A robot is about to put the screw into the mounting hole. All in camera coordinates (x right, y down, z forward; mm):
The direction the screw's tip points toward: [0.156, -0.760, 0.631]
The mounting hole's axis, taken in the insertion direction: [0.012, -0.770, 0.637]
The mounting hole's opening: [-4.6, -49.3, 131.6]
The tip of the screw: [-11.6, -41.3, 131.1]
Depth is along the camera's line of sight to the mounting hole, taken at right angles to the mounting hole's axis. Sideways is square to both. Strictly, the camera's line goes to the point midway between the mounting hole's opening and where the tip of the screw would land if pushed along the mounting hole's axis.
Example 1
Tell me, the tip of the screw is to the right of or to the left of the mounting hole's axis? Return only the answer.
Left
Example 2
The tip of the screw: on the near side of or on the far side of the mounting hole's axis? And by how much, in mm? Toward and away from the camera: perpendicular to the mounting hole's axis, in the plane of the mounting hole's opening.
Far side, 5.6 mm
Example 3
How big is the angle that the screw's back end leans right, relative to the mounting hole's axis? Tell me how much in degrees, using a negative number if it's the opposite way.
-8
